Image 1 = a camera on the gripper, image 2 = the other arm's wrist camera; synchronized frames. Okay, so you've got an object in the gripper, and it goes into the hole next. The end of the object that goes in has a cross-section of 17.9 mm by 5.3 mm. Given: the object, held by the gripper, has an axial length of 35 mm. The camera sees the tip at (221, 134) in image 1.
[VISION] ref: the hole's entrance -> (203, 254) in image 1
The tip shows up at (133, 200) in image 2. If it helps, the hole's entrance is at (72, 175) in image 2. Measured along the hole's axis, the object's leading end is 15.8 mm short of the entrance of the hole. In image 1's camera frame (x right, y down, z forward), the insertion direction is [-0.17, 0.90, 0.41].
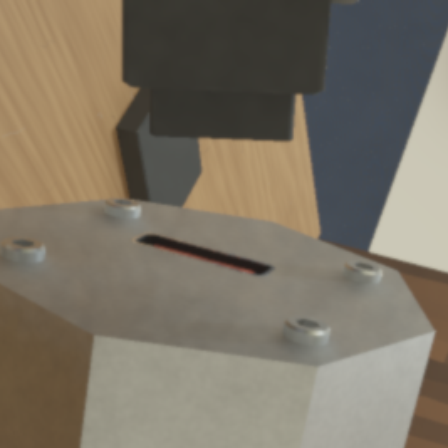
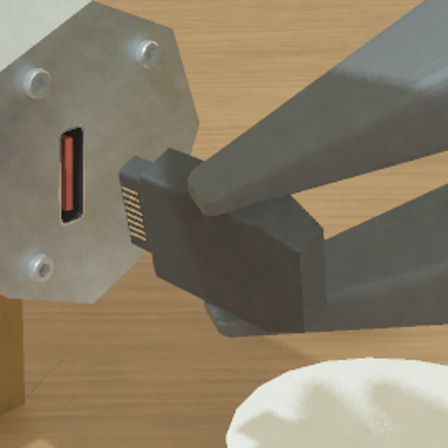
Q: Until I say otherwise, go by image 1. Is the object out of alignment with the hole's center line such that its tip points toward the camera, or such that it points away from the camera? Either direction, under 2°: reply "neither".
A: Away

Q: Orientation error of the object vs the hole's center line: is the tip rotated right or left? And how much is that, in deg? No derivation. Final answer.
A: Right, 7°

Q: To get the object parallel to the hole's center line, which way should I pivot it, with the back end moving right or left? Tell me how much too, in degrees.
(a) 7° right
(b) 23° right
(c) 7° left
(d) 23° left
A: a

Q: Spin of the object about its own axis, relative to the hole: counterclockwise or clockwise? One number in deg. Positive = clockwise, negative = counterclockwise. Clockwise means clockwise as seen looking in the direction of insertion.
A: -20
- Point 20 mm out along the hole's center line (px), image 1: (228, 100)
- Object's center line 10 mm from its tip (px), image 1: (224, 52)
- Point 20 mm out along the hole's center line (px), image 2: (150, 206)
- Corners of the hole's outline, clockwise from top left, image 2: (60, 133), (82, 126), (83, 216), (61, 224)
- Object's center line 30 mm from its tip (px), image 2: (282, 267)
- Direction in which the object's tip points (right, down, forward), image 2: [-0.71, -0.30, 0.64]
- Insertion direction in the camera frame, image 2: [-0.64, -0.22, 0.74]
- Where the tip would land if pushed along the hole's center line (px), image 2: (72, 176)
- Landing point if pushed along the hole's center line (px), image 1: (201, 253)

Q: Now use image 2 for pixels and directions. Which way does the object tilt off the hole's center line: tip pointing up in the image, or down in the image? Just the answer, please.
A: Up

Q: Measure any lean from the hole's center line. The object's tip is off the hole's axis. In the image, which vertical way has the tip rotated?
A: Up
